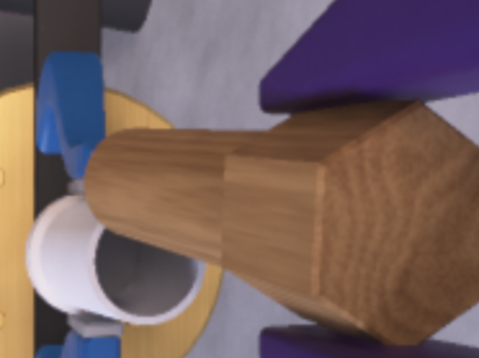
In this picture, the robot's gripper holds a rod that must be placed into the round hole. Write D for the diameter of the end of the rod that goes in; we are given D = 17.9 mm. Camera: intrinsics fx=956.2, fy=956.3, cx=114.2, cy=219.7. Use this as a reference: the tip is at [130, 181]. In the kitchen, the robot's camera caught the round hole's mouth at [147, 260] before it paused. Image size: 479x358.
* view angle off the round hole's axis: 22°
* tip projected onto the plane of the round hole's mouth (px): [128, 181]

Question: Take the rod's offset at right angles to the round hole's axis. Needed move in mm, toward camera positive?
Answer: -3 mm

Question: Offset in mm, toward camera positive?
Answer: 3 mm
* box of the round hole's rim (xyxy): [94, 205, 198, 316]
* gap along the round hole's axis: 1 mm
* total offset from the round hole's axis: 14 mm
